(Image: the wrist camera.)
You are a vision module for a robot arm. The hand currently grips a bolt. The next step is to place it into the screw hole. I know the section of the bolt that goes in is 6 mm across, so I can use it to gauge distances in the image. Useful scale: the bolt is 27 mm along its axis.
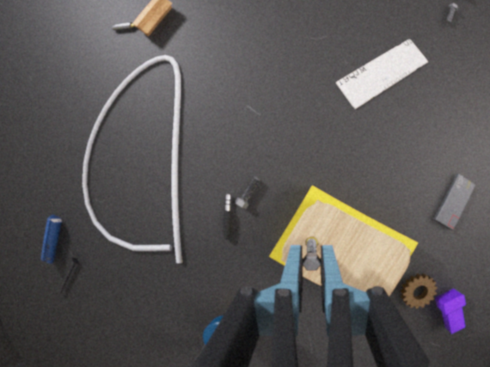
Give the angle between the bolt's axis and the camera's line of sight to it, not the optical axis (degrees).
27

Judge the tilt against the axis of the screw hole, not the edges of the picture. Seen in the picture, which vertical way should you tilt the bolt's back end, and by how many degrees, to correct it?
Up, 16°

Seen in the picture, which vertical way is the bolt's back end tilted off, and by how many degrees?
Down, 16°

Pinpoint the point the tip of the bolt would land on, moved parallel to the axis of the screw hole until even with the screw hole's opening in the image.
(311, 241)

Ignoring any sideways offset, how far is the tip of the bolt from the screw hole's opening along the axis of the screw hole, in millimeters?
Unclear from nearly end-on: about 0 to 7 mm. A side view would help.

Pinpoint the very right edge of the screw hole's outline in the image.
(317, 242)

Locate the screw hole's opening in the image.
(311, 242)

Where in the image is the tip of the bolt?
(311, 242)

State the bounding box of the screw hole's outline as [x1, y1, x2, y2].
[306, 237, 317, 247]

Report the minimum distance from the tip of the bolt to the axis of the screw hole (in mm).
0.8

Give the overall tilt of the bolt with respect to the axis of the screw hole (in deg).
16
